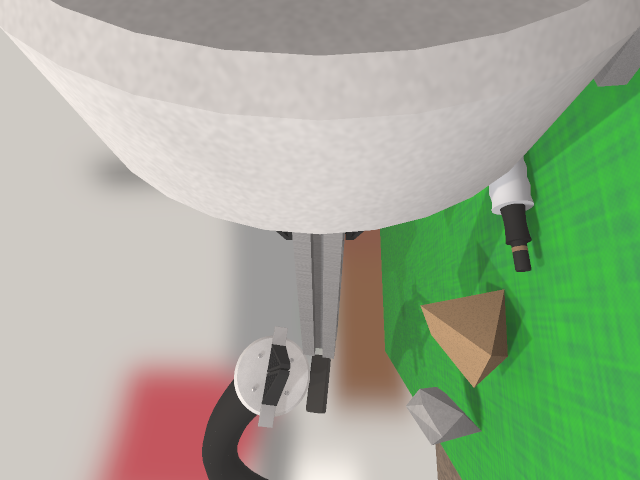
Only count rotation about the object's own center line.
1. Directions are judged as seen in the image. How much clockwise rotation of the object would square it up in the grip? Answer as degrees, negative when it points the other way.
-8.7

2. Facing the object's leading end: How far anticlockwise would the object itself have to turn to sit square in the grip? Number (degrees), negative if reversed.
-8.7

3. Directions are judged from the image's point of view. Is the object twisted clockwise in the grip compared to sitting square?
yes

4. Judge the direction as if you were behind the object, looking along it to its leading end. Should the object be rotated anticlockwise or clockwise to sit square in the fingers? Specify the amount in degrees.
anticlockwise, 8.7°
